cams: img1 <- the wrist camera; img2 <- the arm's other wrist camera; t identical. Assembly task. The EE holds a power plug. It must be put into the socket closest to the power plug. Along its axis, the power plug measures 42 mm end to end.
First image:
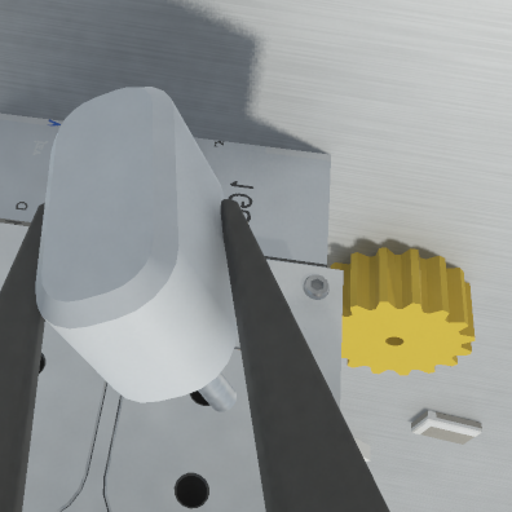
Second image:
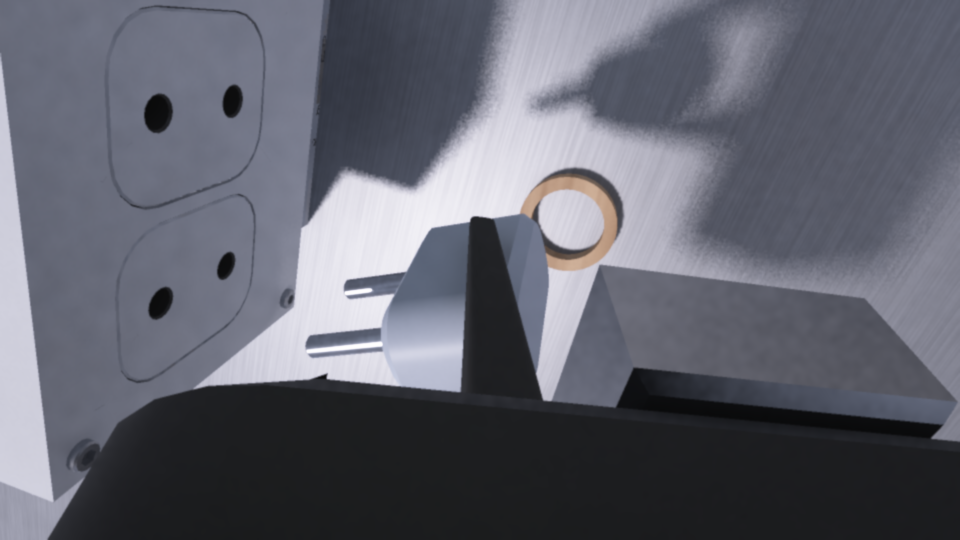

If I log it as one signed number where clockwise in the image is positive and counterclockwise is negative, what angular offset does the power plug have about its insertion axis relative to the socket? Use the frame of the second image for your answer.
-10.9°
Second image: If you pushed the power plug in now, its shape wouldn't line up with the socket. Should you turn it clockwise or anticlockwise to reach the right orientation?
Turn it clockwise.
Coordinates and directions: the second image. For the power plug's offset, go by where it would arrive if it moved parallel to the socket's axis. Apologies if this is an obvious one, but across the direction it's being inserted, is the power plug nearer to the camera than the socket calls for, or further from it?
further
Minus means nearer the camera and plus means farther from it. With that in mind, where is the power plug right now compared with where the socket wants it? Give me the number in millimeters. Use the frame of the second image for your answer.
+6 mm
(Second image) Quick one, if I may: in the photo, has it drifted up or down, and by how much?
Up, 2 mm
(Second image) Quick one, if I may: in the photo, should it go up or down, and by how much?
Down, 2 mm
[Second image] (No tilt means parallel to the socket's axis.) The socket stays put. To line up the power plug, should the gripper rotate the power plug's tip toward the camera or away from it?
Rotate the tip 14.3° toward the camera.
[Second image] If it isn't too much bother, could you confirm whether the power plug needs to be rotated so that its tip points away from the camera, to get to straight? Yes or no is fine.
No
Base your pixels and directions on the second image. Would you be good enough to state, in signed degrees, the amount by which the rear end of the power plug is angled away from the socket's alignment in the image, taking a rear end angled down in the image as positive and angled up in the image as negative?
-21.2°
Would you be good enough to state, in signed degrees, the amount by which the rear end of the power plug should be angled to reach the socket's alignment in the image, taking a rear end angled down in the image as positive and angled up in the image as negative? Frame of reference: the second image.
+21.2°
